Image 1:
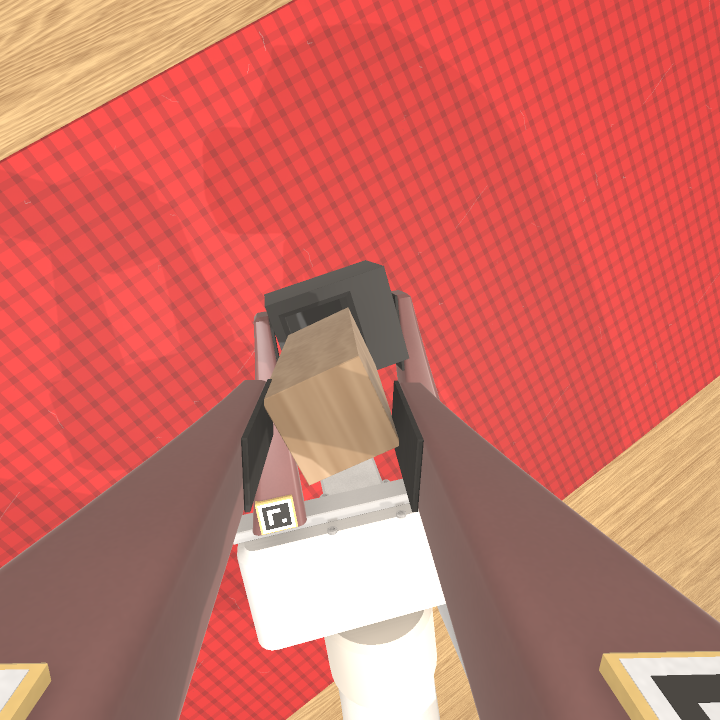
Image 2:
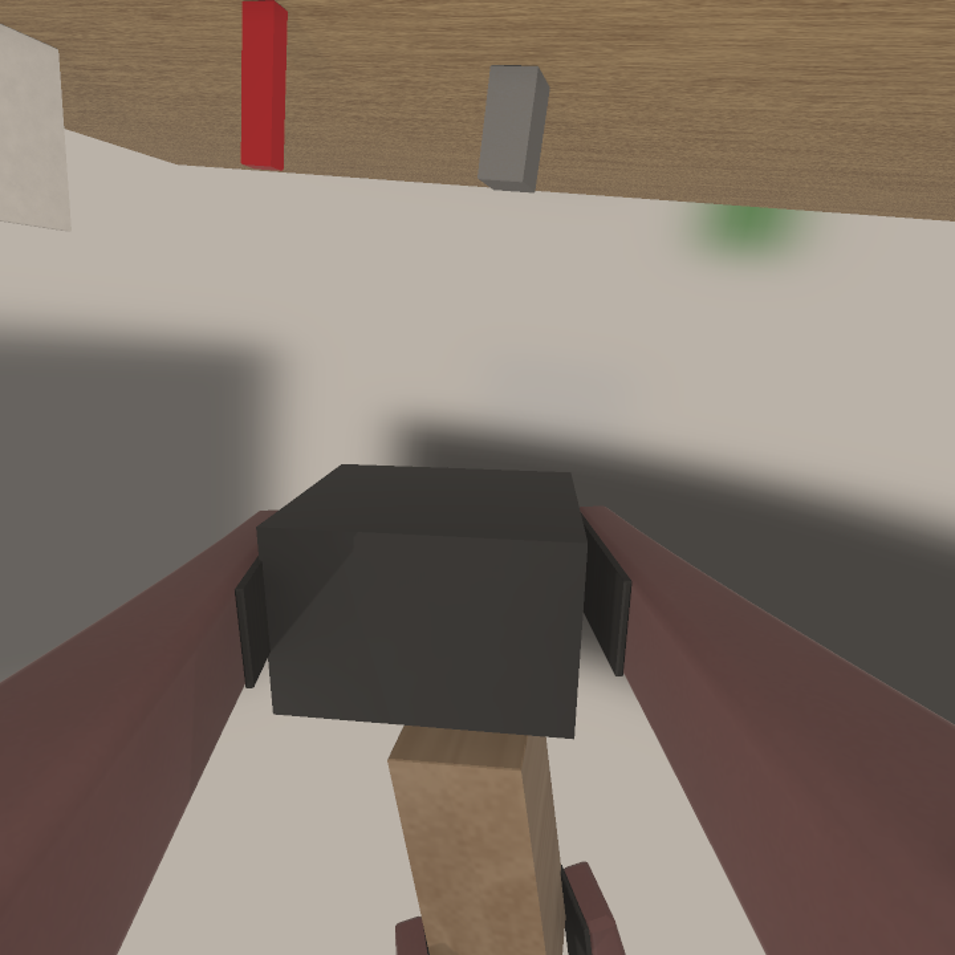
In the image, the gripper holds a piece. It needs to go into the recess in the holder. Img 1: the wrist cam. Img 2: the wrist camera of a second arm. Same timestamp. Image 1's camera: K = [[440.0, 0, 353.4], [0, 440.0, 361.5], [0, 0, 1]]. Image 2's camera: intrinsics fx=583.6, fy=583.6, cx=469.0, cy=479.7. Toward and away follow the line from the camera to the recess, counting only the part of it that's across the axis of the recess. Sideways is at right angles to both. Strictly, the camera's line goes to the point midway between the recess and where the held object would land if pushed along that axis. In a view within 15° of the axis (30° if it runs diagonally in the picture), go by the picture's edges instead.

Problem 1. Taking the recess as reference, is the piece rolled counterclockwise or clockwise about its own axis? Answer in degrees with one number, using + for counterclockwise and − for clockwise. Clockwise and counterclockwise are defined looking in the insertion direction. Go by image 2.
+8
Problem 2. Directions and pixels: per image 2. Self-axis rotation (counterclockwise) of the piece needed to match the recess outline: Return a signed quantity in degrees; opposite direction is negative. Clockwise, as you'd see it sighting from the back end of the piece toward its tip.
-8
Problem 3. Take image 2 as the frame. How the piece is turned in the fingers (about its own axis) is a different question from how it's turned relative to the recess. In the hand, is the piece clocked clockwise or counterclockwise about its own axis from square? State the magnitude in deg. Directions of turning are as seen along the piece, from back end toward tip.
27° counterclockwise
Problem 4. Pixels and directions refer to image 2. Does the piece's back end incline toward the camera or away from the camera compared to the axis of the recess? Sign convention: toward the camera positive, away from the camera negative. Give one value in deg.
-2
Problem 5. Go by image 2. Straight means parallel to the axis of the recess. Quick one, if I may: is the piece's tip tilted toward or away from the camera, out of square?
Toward
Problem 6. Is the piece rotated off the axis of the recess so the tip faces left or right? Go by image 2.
Left
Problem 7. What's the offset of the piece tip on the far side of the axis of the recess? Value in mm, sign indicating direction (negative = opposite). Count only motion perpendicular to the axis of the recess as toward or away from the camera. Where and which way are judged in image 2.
-2.3
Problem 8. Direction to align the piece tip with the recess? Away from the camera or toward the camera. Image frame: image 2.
Away
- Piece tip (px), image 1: [332, 350]
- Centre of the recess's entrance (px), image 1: [326, 337]
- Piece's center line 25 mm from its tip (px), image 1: [332, 369]
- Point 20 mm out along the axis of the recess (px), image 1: [333, 350]
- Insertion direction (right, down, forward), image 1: [-0.20, -0.29, 0.94]
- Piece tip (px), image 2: [468, 715]
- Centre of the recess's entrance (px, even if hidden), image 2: [470, 658]
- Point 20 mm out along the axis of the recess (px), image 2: [469, 745]
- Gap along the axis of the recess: 11.4 mm
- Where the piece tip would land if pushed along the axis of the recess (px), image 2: [469, 664]
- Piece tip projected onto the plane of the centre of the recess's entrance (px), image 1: [328, 342]
